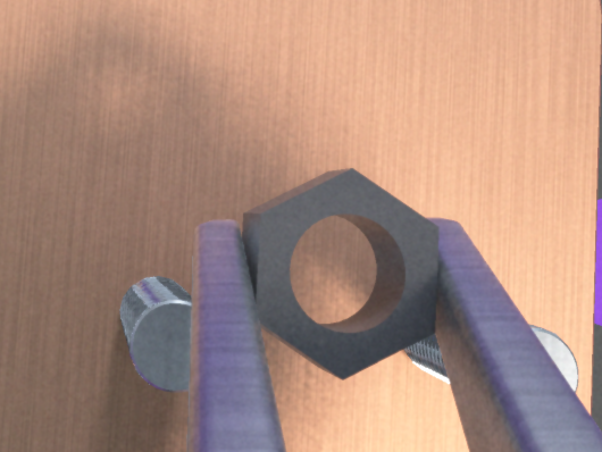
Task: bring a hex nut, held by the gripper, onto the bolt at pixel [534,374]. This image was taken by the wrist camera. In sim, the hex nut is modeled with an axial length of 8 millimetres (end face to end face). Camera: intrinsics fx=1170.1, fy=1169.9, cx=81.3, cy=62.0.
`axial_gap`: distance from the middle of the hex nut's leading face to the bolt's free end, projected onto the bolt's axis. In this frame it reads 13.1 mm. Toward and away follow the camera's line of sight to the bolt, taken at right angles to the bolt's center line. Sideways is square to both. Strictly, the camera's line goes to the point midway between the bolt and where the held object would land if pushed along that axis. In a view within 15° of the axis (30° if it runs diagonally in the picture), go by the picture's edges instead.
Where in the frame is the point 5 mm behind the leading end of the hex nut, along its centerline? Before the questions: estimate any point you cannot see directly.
(337, 271)
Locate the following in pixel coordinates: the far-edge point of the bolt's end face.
(577, 391)
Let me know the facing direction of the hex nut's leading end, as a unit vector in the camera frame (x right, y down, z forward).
[-0.05, 0.13, 0.99]
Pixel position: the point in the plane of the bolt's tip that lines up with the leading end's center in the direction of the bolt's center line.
(298, 260)
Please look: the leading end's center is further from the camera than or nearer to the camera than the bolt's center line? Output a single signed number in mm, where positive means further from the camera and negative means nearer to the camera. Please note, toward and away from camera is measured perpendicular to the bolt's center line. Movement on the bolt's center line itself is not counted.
-27
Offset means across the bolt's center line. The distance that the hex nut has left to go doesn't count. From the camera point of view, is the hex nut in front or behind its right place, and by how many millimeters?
In front, 27 mm
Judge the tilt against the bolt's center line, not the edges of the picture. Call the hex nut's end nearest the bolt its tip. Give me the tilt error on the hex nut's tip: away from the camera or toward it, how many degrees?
Toward the camera, 2.7°
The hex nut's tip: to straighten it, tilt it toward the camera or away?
Away, by 2.7°.
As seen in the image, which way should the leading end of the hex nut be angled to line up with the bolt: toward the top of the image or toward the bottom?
top
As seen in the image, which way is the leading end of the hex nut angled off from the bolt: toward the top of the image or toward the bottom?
bottom
